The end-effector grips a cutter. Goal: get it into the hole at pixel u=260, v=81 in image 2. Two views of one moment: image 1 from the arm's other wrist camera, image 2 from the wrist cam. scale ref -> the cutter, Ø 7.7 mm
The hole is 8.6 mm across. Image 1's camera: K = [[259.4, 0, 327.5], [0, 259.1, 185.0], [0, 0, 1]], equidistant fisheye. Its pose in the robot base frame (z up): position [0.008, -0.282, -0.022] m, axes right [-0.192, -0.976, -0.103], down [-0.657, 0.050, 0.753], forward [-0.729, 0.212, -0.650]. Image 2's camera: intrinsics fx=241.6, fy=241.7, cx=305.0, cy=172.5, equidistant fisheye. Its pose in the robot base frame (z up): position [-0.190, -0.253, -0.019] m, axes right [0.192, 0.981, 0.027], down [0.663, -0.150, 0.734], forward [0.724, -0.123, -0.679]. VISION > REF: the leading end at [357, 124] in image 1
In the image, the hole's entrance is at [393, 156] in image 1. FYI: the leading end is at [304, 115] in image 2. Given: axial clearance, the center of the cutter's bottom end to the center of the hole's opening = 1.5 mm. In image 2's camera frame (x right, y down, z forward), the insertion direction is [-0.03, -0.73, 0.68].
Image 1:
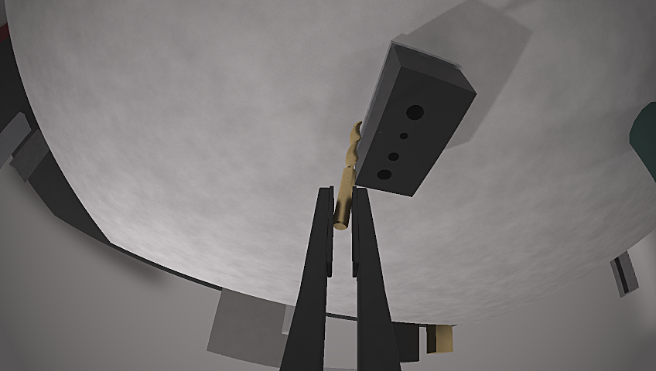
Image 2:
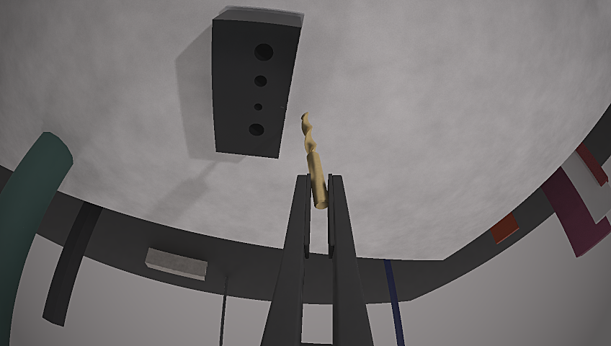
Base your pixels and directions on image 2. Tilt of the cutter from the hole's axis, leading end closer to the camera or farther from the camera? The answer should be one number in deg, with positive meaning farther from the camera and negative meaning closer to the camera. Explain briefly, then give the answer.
Leading end at [304, 115]
50 mm back along its center line: [314, 162]
If it were straight, that would be at [307, 164]
The difference has a component of 1.9 px closer to the camera
At about 1.26 px/mm, that's 1.9 / 1.26 = 1.5 mm
Its back end leans asin(1.5 / 50) = 2° that way, so its leading end points farther from the camera
Answer: 2
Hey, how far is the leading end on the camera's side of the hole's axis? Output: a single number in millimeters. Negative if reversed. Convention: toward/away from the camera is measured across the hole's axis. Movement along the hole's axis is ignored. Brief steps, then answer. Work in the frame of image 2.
Image 2: leading end at [304, 115], hole at [260, 81]
Image 1: leading end at [357, 124], hole at [393, 156]
Let g be the gap along the axis, d the offset away from image 2's camera, and s the offset to the right in image 2
s ≈ 33.0 mm
In image 2 it looks 15.2 mm out along the axis: 0.45 g + 0.87 d - 0.2 s = 15.2
In image 1 it looks -24.6 mm out along the axis: 0.68 g - 0.68 d - 0.28 s = -24.6
Solving: g = 1.6 mm, d = 24.2 mm
Answer: -24.2
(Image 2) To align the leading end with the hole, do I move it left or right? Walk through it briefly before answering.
Leading end at [304, 115], hole at [260, 81]
Gap along the axis ≈ 1.5 mm
Pushed straight in, it lands at [304, 114]
Its miss has a component of 47.4 px right
Scale that way ≈ 1.43 px/mm
Offset = 47.4 / 1.43 = 33.1 mm
Answer: left
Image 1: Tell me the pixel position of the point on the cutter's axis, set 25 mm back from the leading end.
[353, 148]
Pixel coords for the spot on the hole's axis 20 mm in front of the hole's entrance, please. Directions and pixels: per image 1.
[395, 175]
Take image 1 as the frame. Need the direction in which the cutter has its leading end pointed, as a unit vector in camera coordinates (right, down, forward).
[0.18, -0.76, 0.63]
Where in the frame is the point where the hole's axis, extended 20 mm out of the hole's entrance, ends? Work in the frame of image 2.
[256, 95]
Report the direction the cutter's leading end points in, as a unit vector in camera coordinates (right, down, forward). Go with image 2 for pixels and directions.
[-0.11, -0.72, 0.69]
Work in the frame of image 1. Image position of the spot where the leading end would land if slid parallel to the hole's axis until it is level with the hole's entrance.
[357, 122]
